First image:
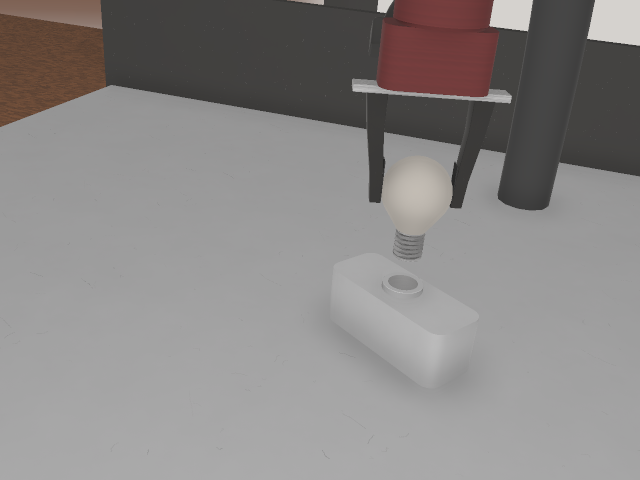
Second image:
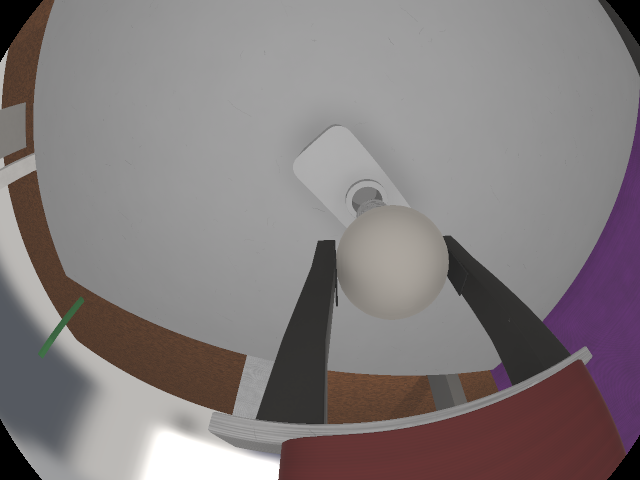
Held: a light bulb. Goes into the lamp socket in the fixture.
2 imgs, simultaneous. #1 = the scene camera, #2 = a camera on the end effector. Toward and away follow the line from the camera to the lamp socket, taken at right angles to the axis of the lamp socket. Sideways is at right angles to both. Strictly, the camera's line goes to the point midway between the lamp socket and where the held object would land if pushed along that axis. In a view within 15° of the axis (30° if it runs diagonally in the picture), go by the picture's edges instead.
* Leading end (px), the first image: (407, 255)
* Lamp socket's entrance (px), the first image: (403, 282)
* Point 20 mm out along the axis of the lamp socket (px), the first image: (406, 262)
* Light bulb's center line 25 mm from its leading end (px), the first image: (410, 229)
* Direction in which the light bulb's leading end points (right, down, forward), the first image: [-0.07, 0.89, 0.45]
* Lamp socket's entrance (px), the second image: (367, 201)
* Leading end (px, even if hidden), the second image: (372, 214)
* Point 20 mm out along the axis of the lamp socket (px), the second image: (371, 210)
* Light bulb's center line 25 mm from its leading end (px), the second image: (379, 230)
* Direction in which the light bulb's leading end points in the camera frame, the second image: [0.01, -0.51, 0.86]
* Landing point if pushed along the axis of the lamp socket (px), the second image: (367, 201)
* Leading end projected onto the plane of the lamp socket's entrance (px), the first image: (402, 282)
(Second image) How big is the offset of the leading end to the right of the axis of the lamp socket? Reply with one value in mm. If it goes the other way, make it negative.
-0.1
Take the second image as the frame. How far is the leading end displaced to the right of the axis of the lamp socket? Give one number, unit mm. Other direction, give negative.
-0.1
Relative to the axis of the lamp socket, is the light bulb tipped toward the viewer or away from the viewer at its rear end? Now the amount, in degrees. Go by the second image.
0.0°
